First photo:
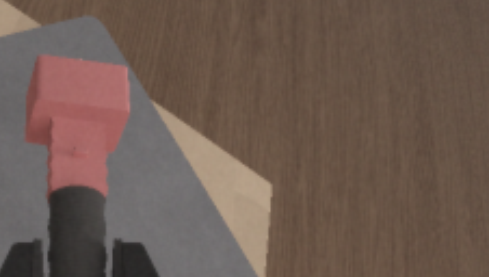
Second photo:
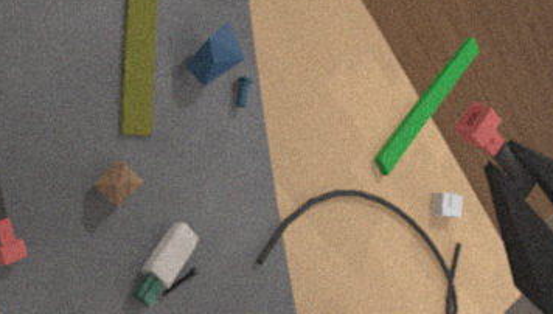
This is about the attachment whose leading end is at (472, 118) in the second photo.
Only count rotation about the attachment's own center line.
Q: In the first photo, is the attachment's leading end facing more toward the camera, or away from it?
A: away
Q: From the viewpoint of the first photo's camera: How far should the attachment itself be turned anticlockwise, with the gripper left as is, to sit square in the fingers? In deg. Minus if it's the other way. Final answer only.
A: 12
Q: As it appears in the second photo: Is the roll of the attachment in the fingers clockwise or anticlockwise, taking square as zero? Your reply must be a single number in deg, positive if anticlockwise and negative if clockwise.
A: 12
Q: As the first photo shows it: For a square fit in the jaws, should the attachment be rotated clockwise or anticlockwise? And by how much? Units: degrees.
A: anticlockwise, 12°
